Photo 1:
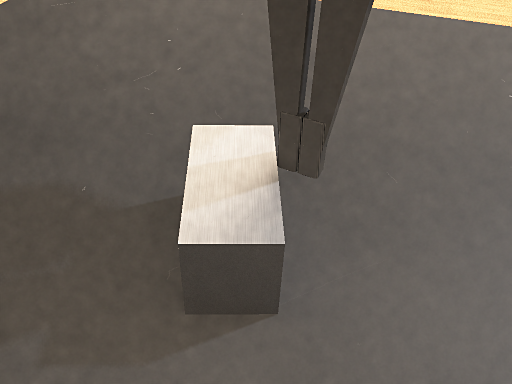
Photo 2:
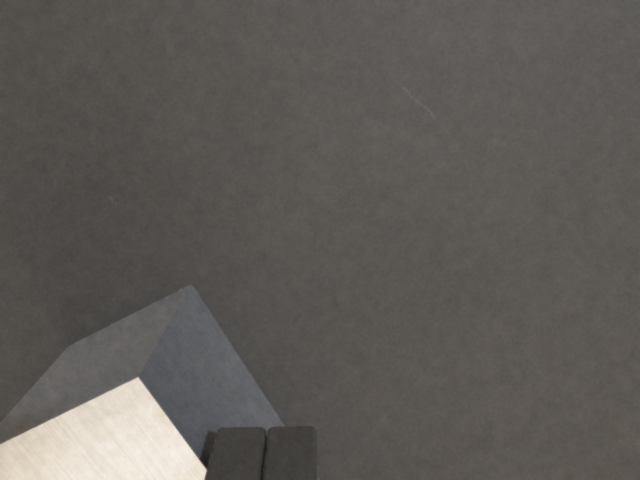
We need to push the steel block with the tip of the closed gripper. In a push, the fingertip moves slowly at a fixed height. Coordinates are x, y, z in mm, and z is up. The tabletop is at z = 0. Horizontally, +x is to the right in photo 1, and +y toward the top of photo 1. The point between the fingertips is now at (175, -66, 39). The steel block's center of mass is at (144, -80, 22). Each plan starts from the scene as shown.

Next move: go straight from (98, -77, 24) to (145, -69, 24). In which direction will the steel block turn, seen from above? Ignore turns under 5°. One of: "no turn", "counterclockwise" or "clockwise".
clockwise

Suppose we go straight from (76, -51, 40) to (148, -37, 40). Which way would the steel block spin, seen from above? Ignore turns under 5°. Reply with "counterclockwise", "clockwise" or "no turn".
clockwise

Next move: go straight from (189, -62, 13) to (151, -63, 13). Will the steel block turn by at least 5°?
Yes.

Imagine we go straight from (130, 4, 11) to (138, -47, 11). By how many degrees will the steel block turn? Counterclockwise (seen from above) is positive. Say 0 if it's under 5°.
0

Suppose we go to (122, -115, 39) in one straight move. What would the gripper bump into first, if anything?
The steel block
